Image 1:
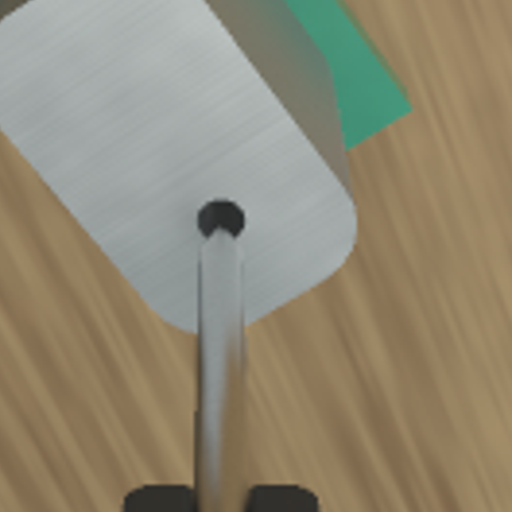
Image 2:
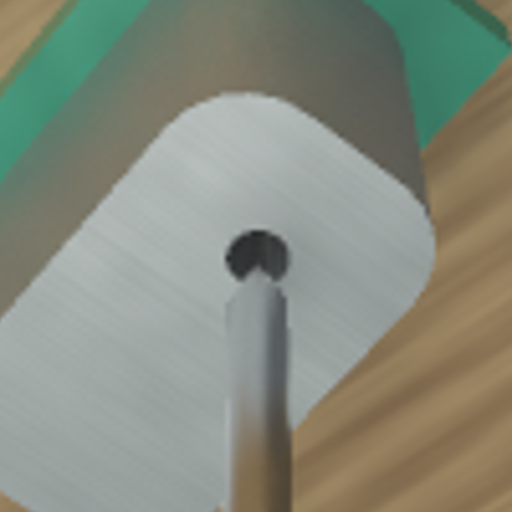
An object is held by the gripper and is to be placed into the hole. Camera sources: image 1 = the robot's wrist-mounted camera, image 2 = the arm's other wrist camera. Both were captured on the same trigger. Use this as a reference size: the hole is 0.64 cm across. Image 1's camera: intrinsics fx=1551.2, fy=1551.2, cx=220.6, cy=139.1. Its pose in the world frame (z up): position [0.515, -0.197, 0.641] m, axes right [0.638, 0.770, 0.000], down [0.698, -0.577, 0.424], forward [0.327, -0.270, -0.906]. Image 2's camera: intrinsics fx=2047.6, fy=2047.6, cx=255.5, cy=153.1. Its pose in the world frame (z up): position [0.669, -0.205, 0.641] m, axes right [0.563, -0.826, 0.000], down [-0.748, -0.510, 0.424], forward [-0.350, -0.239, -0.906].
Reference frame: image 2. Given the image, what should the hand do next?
It's lined up and straight, so push it straight in.
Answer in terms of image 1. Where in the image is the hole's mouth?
[221, 220]
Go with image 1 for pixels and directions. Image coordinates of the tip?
[221, 226]
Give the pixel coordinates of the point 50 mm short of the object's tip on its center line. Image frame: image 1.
[221, 457]
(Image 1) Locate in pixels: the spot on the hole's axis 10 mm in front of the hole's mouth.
[221, 258]
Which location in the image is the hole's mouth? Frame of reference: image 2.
[257, 258]
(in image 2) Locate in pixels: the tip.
[257, 265]
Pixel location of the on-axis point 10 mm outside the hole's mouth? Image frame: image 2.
[258, 307]
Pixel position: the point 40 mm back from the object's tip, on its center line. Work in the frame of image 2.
[258, 496]
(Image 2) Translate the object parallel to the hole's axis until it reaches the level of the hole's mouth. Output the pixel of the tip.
[257, 258]
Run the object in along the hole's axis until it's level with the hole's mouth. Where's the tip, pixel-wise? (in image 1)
[221, 220]
